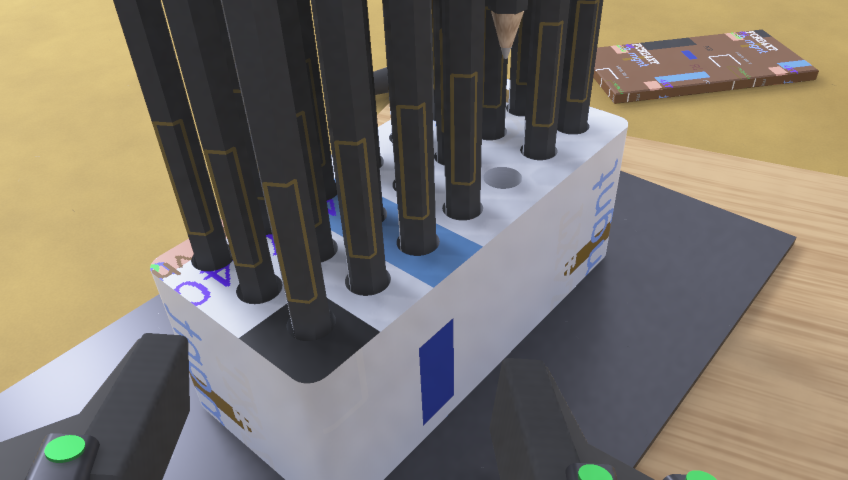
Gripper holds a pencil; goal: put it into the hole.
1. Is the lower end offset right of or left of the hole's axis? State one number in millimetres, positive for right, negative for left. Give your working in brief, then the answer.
Lower end at [505, 58], hole at [502, 177]
Gap along the axis ≈ 35.5 mm
Pushed straight in, it lands at [500, 178]
Its miss has a component of 2.4 px left
Scale that way ≈ 3.64 px/mm
Offset = 2.4 / 3.64 = 0.7 mm
Answer: -0.7
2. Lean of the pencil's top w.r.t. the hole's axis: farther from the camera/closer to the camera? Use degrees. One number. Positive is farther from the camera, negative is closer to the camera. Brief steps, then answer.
If it were straight, the pencil would be seen about 65° from end-on
It's seen about 70° from end-on
Its top leans 70 - 65 = 5° farther from the camera, so its lower end points closer to the camera
Answer: 5
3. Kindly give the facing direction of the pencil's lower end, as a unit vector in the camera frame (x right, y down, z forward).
[0.03, 0.82, 0.58]
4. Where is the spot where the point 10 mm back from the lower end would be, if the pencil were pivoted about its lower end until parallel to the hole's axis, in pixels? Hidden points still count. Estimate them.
[507, 18]
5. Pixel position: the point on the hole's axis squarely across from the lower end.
[508, 57]
